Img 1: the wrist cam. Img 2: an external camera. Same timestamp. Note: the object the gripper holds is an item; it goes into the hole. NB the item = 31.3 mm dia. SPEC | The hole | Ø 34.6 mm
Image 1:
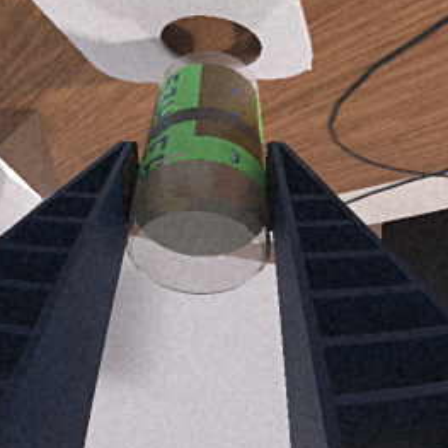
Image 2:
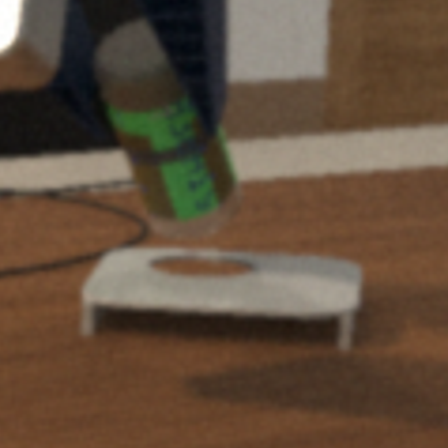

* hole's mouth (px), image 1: (210, 45)
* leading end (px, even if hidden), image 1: (208, 92)
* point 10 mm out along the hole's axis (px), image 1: (206, 71)
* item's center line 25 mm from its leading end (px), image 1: (205, 139)
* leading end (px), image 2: (196, 211)
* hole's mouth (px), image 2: (201, 265)
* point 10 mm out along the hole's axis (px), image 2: (202, 235)
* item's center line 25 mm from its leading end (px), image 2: (176, 152)
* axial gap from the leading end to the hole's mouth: 18.1 mm
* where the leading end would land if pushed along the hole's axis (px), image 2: (194, 265)
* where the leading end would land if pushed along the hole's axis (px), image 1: (215, 43)
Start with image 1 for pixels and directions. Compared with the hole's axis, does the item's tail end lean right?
yes
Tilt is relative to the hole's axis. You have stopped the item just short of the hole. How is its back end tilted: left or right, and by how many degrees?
Right, 2°
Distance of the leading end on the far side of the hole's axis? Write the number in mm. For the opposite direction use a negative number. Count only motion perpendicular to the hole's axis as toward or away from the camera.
-1.5
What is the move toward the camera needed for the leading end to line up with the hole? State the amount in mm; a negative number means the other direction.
-1.5
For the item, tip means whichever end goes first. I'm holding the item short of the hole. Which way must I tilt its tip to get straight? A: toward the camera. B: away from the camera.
A
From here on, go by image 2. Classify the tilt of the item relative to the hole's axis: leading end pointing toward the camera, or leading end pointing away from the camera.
away
